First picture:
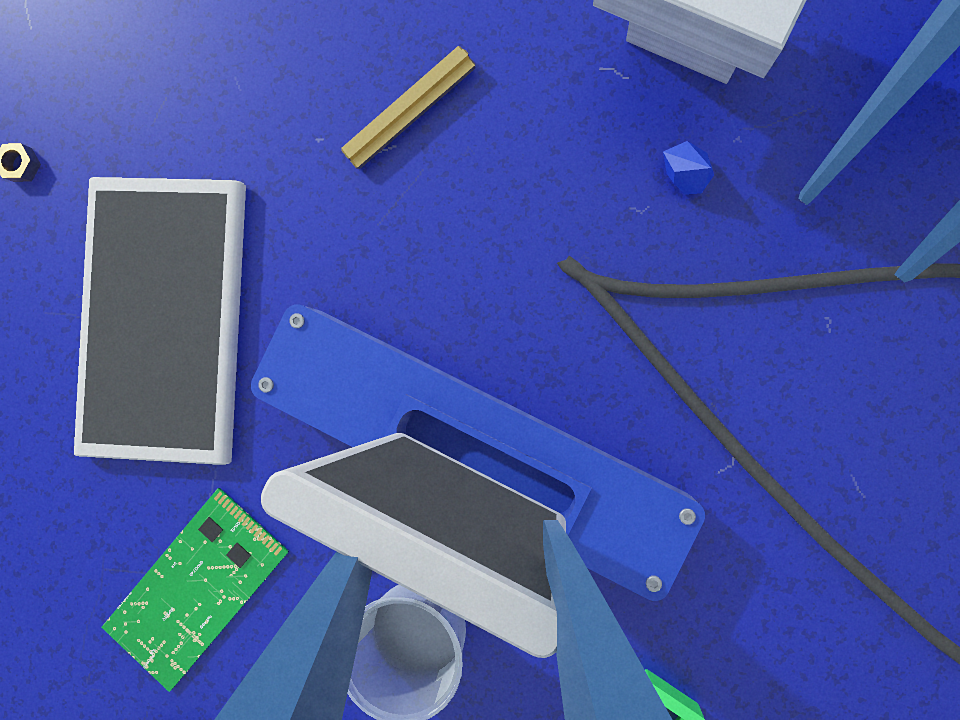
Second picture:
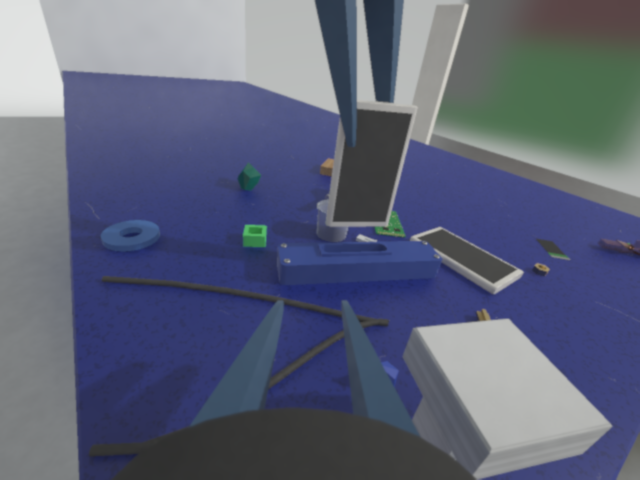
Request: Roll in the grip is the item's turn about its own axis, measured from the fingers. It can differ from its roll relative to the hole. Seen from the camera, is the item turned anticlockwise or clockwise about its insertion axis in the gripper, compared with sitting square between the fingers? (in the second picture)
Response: Clockwise
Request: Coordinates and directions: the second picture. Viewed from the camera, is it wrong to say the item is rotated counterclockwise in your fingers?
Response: Yes
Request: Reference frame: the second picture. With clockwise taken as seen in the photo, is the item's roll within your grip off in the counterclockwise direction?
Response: No
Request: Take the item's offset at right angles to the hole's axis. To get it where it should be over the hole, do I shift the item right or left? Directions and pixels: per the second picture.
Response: right
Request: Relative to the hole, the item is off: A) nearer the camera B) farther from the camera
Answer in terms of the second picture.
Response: B
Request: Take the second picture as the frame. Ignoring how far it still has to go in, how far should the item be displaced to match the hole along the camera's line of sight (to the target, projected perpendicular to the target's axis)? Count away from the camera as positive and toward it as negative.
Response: -3.0 mm
